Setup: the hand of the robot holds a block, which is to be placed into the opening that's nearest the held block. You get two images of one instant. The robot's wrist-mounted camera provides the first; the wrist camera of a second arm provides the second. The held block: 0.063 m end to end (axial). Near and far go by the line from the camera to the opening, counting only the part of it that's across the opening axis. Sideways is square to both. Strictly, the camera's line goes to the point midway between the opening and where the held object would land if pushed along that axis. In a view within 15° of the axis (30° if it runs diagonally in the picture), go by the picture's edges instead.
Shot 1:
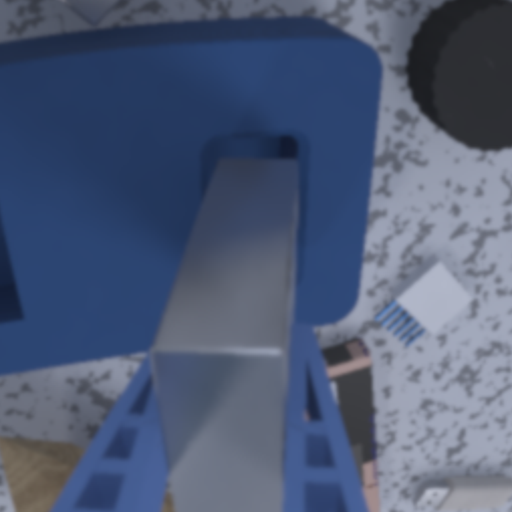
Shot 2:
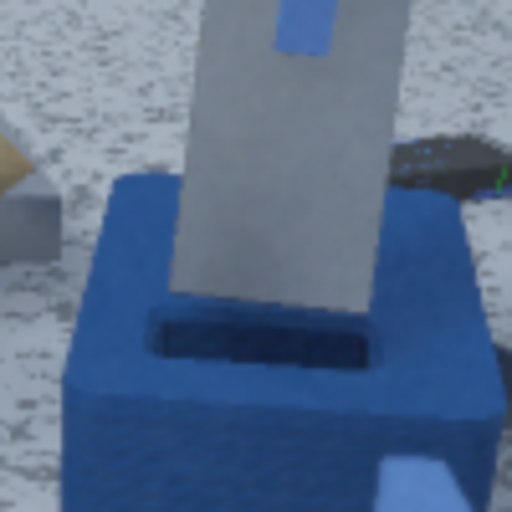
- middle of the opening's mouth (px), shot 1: (255, 219)
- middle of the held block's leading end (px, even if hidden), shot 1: (258, 232)
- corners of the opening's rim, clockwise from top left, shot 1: (209, 144), (301, 137), (294, 283), (214, 294)
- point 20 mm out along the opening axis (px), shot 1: (279, 266)
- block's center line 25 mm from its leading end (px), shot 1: (248, 295)
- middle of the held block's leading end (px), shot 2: (266, 300)
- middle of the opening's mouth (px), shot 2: (263, 336)
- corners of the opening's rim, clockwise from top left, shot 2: (160, 307), (368, 322), (372, 367), (153, 351)
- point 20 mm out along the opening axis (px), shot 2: (273, 223)
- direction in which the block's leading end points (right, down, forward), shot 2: [-0.11, 0.97, 0.23]
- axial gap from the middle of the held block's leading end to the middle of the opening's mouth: 6 mm
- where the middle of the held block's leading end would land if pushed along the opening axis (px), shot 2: (263, 334)
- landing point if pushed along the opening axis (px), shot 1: (251, 219)
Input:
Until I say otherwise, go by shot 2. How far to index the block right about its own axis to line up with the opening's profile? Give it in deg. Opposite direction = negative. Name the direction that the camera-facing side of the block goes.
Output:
-1
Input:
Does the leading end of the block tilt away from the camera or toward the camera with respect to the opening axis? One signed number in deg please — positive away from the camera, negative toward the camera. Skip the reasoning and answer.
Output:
-18
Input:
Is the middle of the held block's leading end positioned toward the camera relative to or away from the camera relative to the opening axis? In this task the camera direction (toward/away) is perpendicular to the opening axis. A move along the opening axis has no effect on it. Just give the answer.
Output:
away
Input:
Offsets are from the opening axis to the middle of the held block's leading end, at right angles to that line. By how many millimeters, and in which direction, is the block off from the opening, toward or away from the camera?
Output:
1 mm away from the camera
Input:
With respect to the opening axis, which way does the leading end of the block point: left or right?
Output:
left
